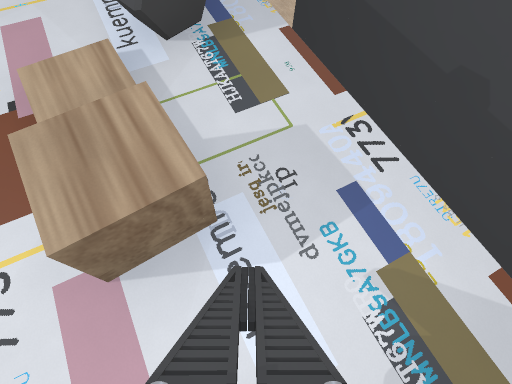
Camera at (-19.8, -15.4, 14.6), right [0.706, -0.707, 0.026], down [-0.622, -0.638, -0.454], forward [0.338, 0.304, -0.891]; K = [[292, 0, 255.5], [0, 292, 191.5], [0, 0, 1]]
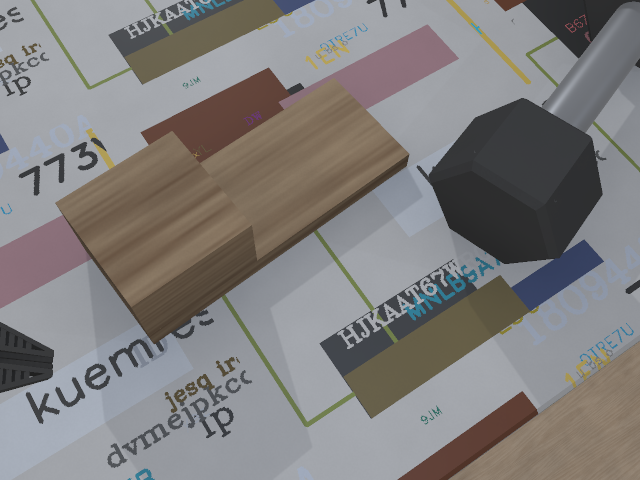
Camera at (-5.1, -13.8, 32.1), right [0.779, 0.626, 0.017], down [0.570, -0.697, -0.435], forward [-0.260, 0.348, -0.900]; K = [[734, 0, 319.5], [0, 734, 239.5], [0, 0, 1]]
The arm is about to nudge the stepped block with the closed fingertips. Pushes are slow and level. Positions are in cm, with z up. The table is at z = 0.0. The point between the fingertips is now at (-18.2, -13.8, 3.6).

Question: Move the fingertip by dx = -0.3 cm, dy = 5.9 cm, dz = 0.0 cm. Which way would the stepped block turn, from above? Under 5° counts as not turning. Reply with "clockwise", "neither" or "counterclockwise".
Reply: neither
